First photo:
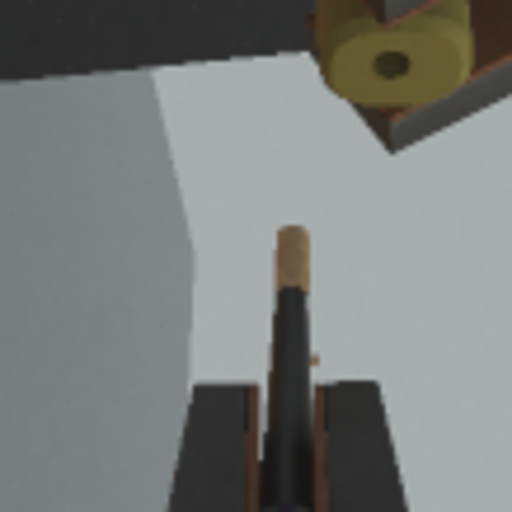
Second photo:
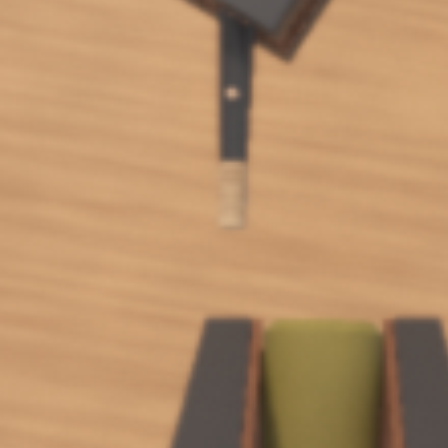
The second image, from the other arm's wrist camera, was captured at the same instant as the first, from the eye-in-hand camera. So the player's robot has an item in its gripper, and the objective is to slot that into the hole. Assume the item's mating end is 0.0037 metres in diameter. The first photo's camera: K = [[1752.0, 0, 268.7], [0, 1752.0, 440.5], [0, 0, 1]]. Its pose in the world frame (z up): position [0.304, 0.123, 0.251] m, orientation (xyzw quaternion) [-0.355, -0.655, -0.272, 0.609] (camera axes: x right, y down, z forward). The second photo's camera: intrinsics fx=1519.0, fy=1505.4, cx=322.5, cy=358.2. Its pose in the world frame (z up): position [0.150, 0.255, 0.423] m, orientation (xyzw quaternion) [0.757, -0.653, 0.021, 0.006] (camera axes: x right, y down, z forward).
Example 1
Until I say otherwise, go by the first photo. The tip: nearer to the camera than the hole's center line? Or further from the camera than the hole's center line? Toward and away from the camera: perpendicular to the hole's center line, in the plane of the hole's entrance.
Further

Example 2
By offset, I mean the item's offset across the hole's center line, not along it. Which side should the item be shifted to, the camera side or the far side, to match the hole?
The camera side, 13.3 mm.

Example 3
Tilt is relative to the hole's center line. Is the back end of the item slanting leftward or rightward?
It slants leftward.
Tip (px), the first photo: (293, 234)
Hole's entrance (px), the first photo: (390, 65)
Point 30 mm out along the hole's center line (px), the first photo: (403, 292)
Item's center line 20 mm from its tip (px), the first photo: (289, 389)
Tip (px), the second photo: (231, 227)
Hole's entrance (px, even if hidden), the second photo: (332, 322)
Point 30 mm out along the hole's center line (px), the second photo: (342, 67)
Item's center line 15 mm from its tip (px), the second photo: (234, 109)
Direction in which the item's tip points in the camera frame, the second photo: [-0.02, 1.00, -0.06]
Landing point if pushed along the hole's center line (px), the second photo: (227, 322)
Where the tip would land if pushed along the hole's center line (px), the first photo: (292, 151)

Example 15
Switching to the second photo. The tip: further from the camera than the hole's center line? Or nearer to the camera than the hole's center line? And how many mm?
12.1 mm further

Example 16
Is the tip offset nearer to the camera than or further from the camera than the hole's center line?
Further

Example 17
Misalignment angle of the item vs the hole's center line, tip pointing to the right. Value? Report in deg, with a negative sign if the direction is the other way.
1.2
